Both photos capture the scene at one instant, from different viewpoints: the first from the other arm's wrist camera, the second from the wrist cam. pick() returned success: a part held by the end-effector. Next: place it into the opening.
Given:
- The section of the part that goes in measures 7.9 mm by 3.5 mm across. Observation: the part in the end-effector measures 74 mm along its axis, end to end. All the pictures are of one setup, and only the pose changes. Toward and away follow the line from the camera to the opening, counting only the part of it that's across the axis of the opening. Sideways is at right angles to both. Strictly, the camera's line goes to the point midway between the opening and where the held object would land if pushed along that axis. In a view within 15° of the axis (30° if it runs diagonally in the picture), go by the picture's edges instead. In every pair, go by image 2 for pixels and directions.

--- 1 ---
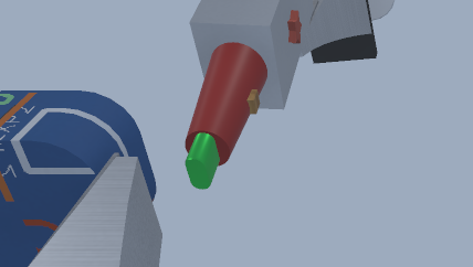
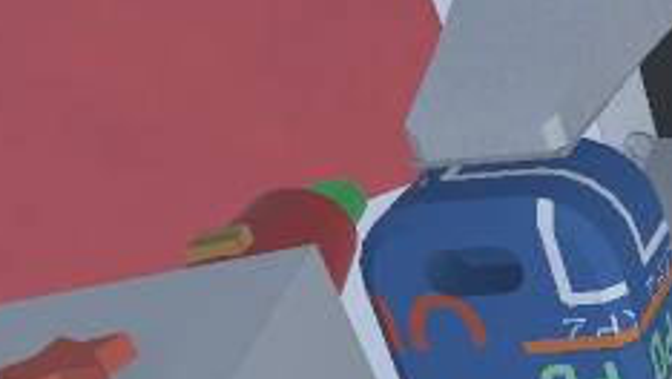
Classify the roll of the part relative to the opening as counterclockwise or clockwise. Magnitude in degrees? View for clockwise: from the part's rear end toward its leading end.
counterclockwise, 3°

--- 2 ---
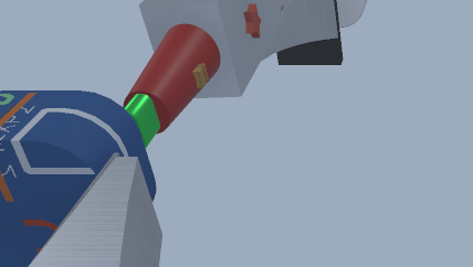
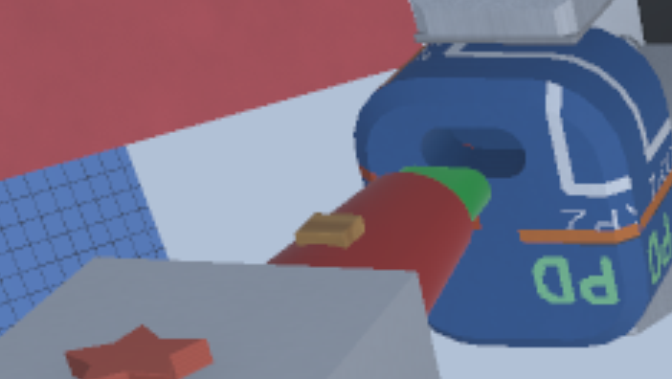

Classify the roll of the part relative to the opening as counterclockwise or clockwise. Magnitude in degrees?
clockwise, 2°

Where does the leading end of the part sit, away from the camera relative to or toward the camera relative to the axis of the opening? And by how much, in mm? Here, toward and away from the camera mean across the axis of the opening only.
away, 0.1 mm

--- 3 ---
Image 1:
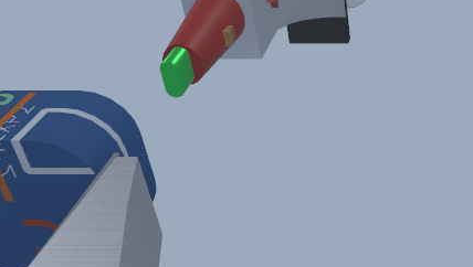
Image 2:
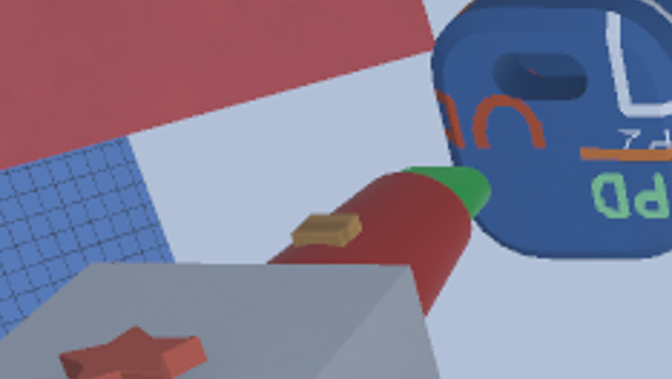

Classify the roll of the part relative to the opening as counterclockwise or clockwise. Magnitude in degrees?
0°

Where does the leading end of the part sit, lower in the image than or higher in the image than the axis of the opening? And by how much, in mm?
0.0 mm

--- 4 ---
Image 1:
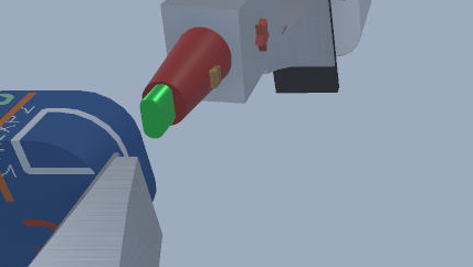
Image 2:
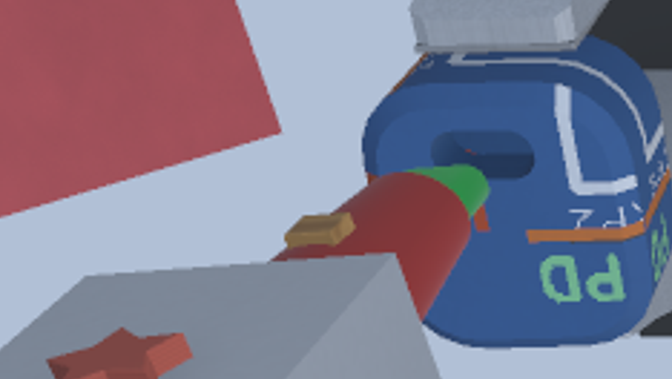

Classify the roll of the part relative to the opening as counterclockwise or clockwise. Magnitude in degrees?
counterclockwise, 5°

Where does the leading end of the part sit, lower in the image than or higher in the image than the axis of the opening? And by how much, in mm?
higher, 1.5 mm
